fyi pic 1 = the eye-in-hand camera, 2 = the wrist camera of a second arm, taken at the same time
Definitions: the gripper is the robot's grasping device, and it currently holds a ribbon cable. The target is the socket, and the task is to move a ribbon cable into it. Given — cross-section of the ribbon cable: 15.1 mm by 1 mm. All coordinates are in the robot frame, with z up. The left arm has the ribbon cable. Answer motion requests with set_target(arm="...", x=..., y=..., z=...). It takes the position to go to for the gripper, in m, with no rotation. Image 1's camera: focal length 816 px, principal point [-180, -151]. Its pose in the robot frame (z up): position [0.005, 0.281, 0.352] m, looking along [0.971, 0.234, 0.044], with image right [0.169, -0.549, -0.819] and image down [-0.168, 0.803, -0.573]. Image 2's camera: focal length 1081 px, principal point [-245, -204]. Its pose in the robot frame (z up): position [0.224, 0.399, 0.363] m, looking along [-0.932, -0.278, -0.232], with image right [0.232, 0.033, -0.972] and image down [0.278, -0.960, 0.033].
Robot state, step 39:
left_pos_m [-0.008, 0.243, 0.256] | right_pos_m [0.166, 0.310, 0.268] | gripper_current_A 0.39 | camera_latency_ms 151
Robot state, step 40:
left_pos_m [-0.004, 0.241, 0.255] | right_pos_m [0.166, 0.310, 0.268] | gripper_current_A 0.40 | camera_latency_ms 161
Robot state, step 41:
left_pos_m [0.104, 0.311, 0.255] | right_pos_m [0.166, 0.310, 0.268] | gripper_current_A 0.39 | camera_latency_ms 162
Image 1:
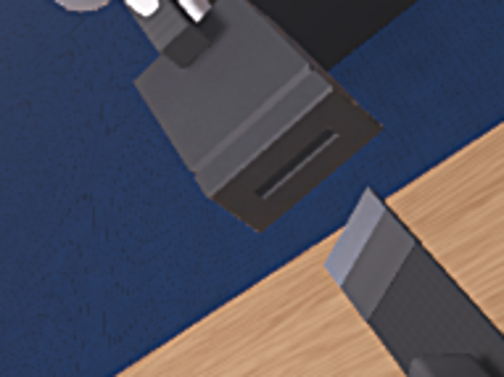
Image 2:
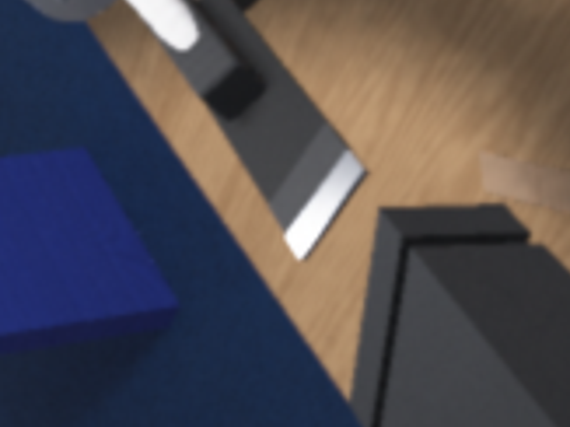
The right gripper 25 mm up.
set_target(arm="right", x=0.166, y=0.310, z=0.293)

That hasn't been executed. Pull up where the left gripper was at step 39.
[-0.008, 0.243, 0.256]
